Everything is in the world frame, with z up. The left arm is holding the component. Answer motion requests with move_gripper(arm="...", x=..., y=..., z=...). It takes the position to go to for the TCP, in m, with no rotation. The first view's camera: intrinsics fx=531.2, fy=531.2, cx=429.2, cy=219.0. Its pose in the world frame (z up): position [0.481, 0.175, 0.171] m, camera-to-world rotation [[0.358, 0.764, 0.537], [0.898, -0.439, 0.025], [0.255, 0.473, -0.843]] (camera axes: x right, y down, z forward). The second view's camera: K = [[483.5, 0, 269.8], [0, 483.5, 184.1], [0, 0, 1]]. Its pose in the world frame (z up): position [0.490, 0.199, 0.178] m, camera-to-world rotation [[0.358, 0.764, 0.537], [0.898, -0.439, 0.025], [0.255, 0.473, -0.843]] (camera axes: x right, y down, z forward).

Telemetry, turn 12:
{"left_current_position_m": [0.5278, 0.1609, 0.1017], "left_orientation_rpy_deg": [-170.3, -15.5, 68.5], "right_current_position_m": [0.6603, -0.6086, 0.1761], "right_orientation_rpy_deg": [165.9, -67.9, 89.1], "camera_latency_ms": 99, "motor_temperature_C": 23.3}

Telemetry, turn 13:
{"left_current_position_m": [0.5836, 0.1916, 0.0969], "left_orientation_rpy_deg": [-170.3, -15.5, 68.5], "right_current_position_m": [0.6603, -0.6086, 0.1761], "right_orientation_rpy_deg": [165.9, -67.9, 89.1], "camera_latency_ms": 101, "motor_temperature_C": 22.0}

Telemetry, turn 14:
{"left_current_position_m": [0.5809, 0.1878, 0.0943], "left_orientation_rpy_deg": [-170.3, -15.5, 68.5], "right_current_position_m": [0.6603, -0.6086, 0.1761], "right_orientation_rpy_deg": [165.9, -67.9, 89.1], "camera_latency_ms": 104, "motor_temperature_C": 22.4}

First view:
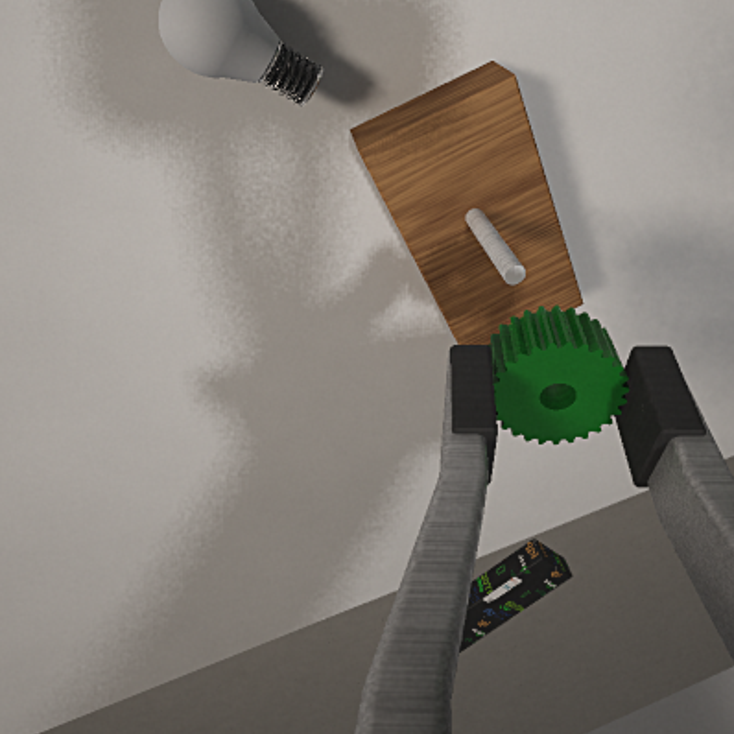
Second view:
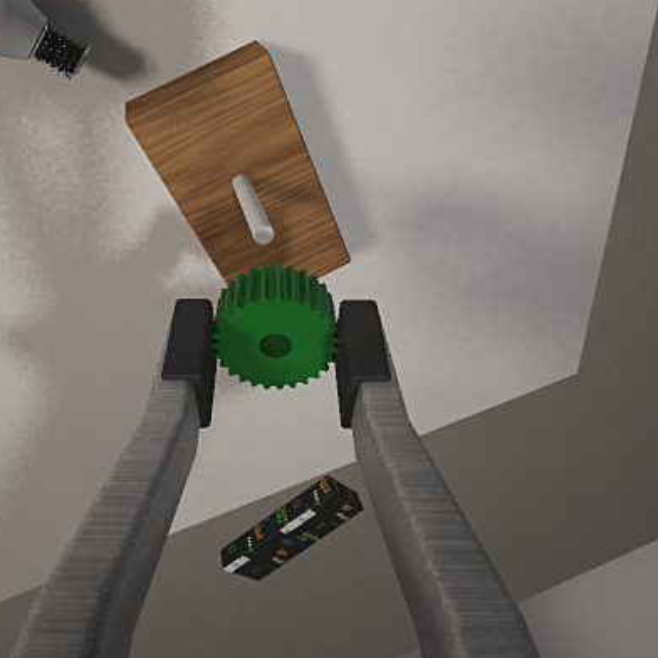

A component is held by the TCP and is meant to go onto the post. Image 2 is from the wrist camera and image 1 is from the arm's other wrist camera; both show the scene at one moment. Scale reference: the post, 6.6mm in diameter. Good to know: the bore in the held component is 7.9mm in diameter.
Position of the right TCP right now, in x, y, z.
[0.6603, -0.6086, 0.1761]
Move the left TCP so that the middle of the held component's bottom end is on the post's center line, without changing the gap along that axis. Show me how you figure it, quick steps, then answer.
Now at [0.5809, 0.1878, 0.0943]
Move by [0.0005, 0.0049, 0.0000]
x: 0.5809 + 0.0005 = 0.5814
y: 0.1878 + 0.0049 = 0.1927
z: 0.0943 + 0.0000 = 0.0943
Answer: move_gripper(arm="left", x=0.5814, y=0.1927, z=0.0943)
